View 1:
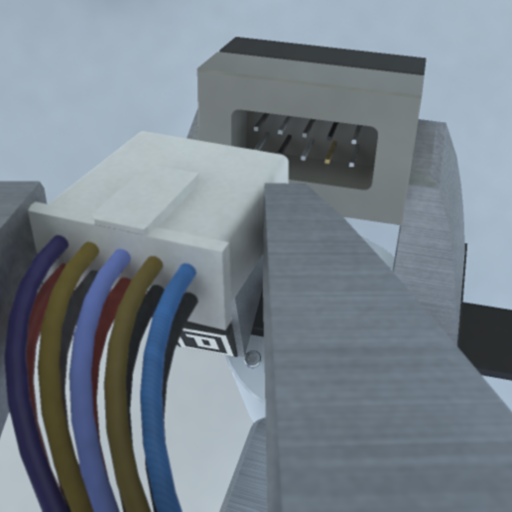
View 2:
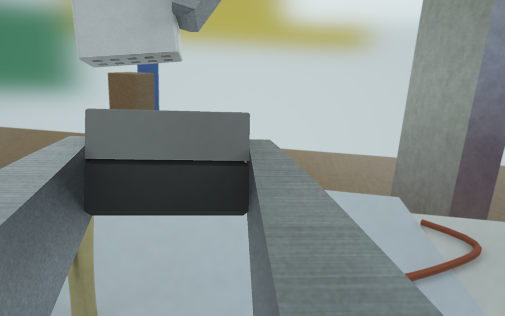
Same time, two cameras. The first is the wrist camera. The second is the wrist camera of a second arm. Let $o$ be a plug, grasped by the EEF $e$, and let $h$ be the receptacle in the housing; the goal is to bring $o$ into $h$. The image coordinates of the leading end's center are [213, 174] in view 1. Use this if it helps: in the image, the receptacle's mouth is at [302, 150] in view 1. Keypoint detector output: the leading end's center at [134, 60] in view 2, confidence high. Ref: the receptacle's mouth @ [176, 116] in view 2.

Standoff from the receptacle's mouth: 14.0 mm
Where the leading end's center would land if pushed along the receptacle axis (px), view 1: [239, 140]
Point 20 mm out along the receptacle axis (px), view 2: [177, 38]
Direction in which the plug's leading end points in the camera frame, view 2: [0.09, 0.99, 0.07]
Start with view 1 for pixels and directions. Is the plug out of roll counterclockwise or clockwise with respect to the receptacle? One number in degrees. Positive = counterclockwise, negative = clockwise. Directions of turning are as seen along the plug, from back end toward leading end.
1.0
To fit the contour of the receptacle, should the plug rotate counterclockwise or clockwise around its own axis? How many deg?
Clockwise, 1.0°
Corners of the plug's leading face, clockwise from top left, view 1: [138, 129], [289, 155], [287, 219], [145, 191]
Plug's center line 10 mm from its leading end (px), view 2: [129, 20]
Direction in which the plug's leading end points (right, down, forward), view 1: [0.30, -0.50, 0.81]
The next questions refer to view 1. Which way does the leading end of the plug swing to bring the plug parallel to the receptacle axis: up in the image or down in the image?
Down
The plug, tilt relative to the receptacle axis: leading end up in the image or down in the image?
Up
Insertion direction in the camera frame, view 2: [-0.01, 1.00, 0.01]
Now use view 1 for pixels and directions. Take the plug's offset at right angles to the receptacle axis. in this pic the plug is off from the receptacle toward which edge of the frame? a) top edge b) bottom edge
a
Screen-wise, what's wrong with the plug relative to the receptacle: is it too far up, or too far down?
It's too far up on the screen.
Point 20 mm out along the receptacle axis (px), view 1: [274, 204]
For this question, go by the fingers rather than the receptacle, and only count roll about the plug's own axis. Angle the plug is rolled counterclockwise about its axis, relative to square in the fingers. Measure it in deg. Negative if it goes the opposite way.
1.0
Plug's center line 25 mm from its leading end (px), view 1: [127, 267]
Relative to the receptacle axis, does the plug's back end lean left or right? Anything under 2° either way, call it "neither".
Left
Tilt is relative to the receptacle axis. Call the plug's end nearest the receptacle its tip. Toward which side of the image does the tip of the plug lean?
Right
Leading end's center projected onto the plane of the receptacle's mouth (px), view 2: [133, 115]
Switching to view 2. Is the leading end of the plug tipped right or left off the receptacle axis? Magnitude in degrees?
Right, 6.7°
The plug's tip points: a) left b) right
b
